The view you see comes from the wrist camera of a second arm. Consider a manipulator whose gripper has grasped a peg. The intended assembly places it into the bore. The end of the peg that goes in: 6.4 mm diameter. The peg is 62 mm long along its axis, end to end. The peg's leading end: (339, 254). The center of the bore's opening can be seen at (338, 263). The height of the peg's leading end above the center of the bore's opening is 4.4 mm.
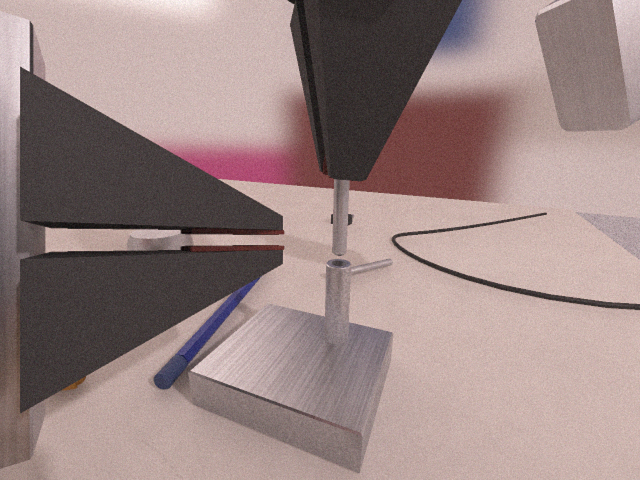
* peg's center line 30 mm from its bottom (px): (341, 186)
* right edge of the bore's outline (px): (346, 263)
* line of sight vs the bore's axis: 67.8 deg
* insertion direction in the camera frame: [-0.01, 0.95, 0.31]
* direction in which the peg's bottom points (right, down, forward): [-0.01, 0.95, 0.31]
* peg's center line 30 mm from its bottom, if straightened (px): (341, 186)
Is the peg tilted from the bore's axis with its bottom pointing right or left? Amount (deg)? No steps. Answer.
0.0 deg
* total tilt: 0.0 deg
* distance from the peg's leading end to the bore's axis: 0.1 mm
